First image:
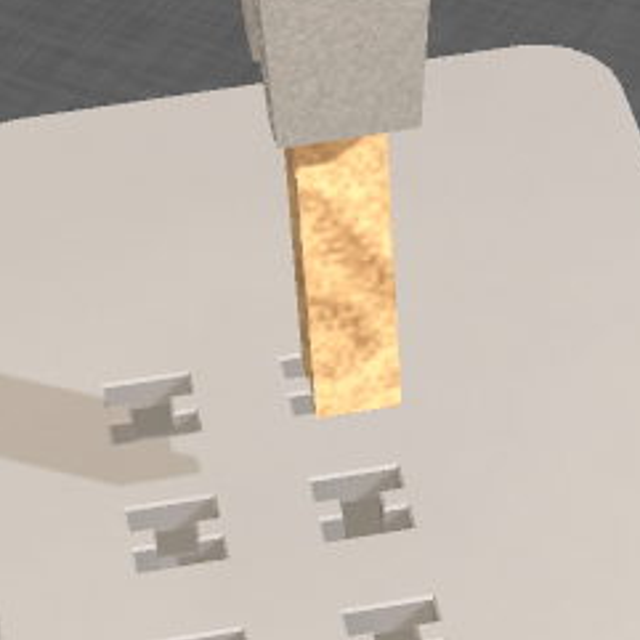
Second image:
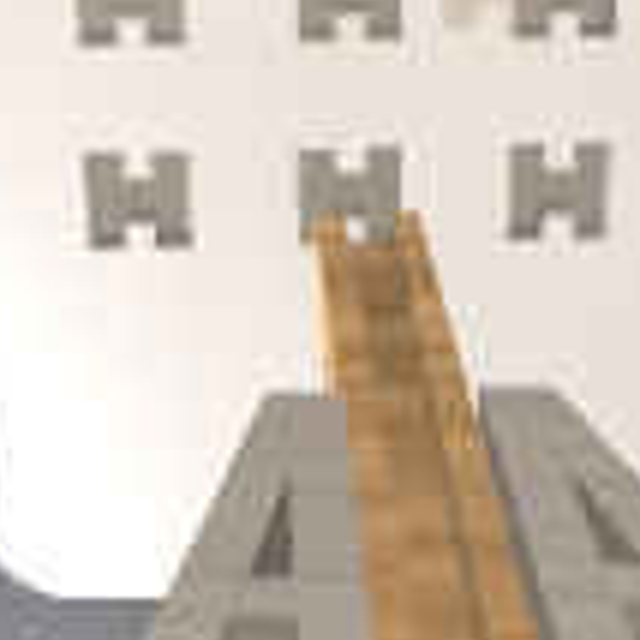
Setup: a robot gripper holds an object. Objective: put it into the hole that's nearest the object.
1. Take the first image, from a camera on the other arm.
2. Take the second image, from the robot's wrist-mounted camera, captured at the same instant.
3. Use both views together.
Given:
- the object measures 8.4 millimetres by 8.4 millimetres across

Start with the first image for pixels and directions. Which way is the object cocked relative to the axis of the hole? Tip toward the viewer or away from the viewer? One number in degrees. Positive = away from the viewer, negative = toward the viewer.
0

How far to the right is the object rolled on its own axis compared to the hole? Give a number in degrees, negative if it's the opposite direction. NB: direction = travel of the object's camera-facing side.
0
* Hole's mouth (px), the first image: (360, 502)
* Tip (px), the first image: (351, 385)
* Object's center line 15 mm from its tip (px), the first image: (343, 268)
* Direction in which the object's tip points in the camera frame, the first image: [0.03, 0.69, 0.73]
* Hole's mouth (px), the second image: (351, 196)
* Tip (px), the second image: (366, 261)
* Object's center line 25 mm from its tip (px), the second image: (391, 395)
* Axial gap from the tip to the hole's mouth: 16.0 mm
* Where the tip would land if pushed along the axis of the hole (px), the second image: (354, 196)
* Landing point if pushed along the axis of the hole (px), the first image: (359, 500)
